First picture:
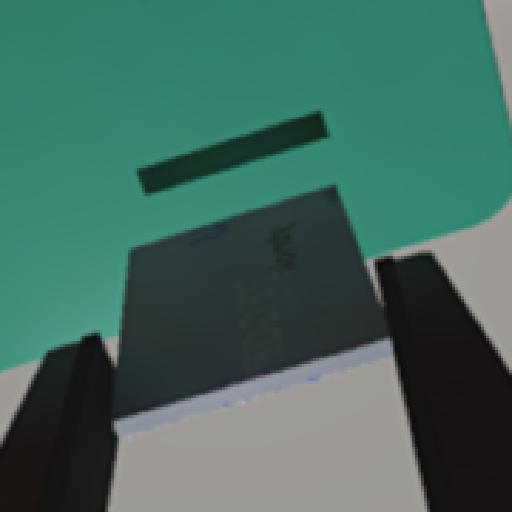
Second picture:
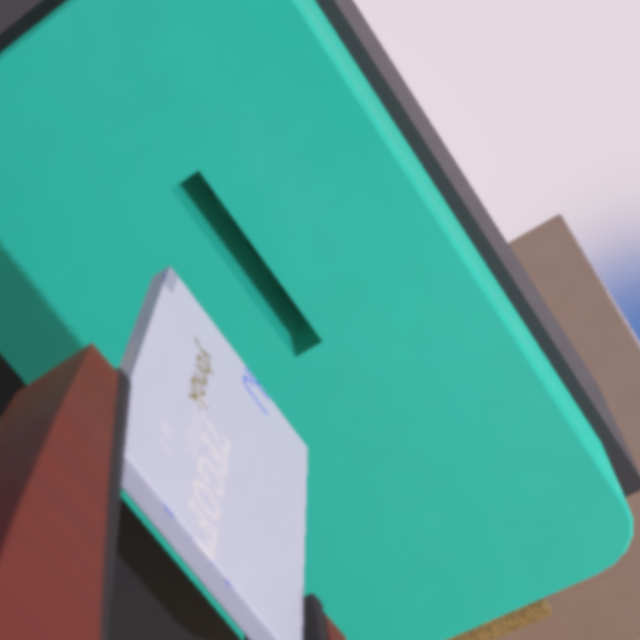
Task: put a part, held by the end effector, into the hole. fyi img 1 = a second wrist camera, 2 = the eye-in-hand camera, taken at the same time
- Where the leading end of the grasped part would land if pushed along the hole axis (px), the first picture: (226, 150)
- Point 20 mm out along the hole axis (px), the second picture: (236, 341)
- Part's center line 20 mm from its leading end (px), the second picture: (213, 473)
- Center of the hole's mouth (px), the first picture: (232, 153)
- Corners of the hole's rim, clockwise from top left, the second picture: (170, 189), (198, 170), (323, 341), (294, 357)
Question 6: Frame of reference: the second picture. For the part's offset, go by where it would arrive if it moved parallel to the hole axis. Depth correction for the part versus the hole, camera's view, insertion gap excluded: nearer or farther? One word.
nearer
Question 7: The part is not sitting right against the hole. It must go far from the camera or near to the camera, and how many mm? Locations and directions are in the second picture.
Near to the camera, by 0.9 mm.
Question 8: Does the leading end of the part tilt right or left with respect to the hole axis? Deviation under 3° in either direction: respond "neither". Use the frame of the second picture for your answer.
neither
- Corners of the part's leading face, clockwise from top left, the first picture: (129, 248), (335, 182), (340, 199), (135, 264)
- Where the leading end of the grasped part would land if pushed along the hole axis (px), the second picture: (246, 274)
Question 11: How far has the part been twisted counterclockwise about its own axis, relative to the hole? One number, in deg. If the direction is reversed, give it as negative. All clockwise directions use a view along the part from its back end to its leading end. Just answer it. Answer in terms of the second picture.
0
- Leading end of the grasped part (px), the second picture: (232, 363)
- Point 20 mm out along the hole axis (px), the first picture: (239, 215)
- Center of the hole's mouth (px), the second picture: (248, 267)
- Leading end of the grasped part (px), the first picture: (234, 224)
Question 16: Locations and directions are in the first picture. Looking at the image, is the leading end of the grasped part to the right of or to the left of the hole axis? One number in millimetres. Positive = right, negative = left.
-0.7
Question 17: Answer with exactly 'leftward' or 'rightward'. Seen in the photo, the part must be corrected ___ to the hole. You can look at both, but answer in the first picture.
rightward
